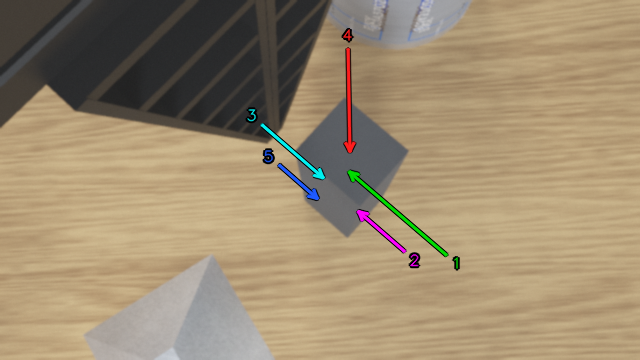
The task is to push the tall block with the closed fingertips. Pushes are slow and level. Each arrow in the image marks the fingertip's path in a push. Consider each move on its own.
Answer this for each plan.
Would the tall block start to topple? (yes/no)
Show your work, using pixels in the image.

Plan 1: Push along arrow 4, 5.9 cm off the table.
Center of mass: (346, 180)
Path: (348, 49) to (349, 151)
The push is 5.9 cm up, and the edge of the base is 1.5 cm past the center of mass.
Tipping takes table friction over about 0.3, and most tables have more.
Answer: yes

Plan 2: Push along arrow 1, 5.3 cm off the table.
Center of mass: (346, 180)
Path: (446, 254) to (349, 172)
The push is 5.3 cm up, and the edge of the base is 1.2 cm past the center of mass.
Tipping takes table friction over about 0.2, and most tables have more.
Answer: yes
